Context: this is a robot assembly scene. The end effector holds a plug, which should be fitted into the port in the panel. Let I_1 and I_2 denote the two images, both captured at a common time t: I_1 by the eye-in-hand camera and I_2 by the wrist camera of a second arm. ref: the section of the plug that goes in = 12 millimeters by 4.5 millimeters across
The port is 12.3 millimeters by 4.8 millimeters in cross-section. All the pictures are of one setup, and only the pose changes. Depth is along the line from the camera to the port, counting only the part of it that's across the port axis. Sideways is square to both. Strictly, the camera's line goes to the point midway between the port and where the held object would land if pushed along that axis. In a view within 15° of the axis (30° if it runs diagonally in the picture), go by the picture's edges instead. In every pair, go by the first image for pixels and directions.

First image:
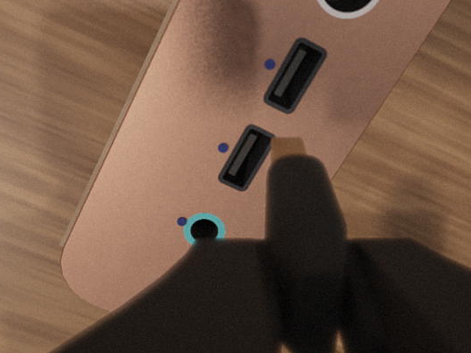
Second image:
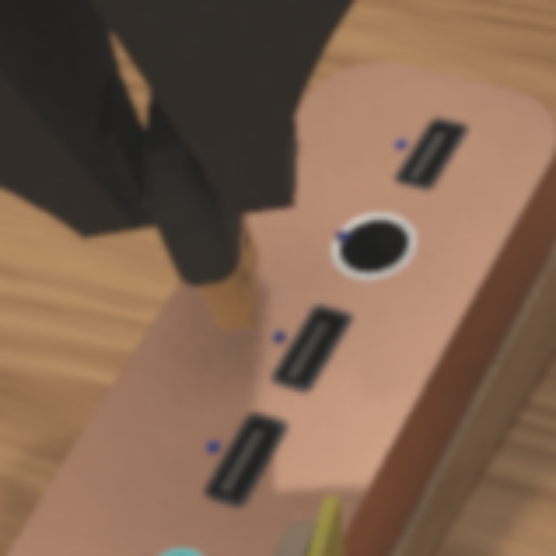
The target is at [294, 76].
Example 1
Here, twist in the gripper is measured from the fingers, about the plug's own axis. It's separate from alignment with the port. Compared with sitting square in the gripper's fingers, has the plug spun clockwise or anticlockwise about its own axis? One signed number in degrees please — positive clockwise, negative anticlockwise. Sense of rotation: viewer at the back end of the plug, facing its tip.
0
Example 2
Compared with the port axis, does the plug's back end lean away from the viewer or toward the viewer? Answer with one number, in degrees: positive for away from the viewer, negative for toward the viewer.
0
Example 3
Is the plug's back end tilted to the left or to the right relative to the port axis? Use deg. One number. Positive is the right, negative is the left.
0
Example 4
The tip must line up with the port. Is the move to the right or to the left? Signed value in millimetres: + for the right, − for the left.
5.9
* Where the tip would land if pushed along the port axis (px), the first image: [273, 117]
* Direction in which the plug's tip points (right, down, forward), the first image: [0.00, -0.40, 0.92]

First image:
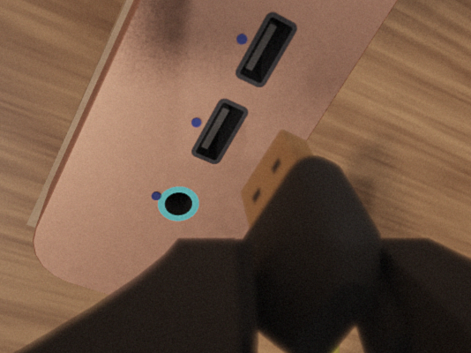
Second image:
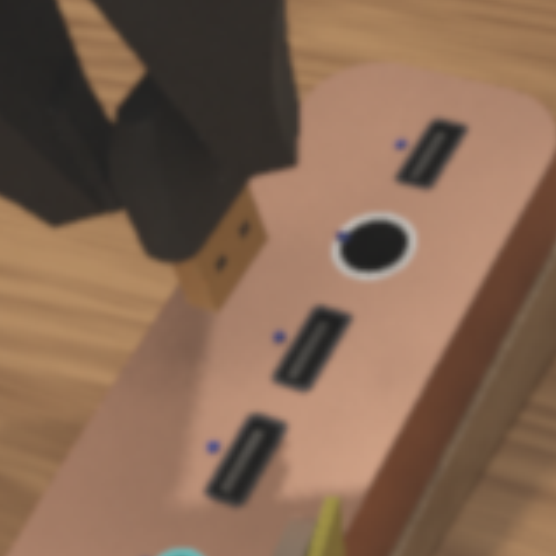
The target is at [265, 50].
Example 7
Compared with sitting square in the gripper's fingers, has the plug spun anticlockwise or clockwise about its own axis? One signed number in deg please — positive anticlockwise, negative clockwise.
-29
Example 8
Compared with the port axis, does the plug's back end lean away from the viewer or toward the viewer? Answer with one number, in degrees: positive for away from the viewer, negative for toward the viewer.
0
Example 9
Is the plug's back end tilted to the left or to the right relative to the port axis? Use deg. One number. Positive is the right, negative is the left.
0
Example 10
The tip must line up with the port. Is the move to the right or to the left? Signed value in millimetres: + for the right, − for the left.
7.0
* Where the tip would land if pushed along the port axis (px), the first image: [245, 94]
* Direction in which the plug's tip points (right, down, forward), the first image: [-0.11, -0.46, 0.88]

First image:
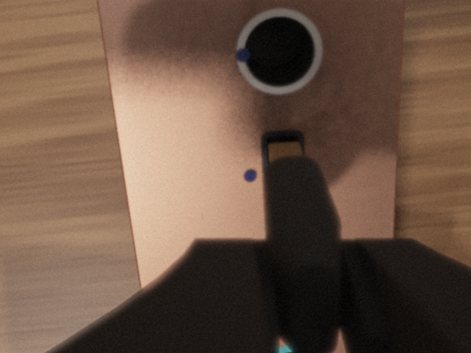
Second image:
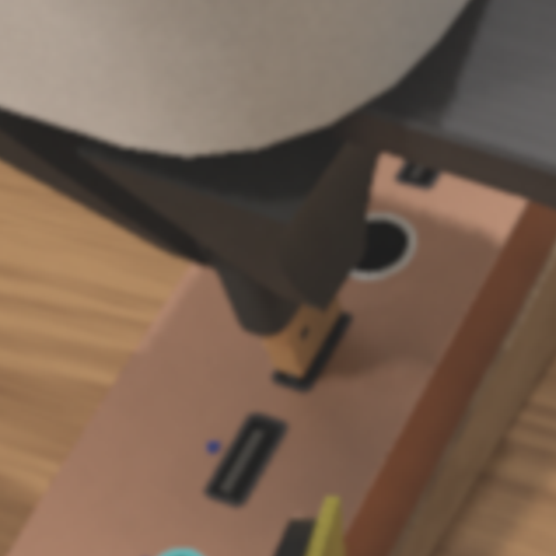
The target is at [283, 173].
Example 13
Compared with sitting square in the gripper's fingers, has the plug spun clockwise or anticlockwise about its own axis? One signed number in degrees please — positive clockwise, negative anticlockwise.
-4
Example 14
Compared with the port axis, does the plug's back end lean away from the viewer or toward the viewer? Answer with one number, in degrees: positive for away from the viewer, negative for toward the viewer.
0
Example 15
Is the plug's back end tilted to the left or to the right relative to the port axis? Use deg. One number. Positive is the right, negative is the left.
0
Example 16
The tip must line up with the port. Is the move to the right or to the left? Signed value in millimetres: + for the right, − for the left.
0.0
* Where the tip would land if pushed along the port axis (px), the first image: [283, 173]
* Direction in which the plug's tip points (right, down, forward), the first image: [0.01, -0.36, 0.93]

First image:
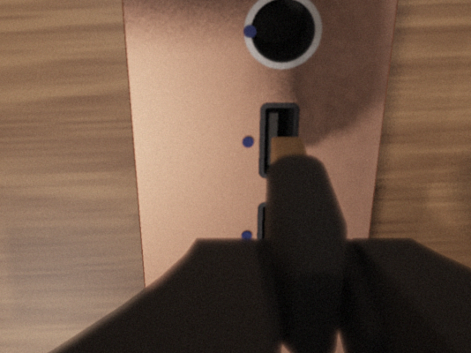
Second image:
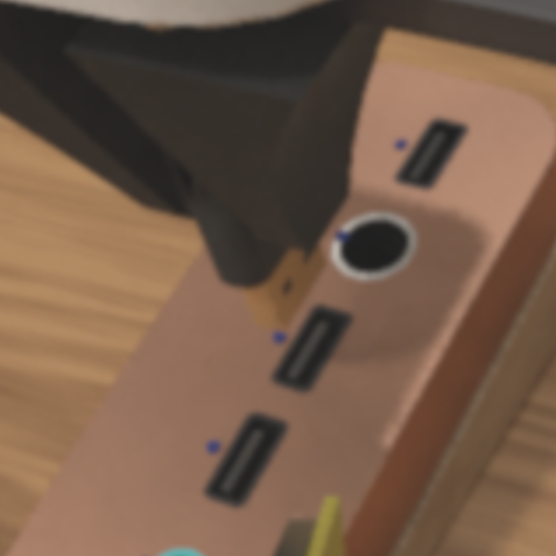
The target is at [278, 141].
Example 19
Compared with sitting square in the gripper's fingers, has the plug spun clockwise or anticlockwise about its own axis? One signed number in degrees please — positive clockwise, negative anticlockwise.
0
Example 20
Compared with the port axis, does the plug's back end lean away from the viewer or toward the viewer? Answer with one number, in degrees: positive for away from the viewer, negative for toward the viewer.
0
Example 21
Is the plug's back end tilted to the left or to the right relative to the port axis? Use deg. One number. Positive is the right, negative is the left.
0
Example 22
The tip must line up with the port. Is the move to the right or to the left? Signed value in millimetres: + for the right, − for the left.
0.0
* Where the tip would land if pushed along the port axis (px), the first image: [278, 141]
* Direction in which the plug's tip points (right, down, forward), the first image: [0.00, -0.40, 0.92]
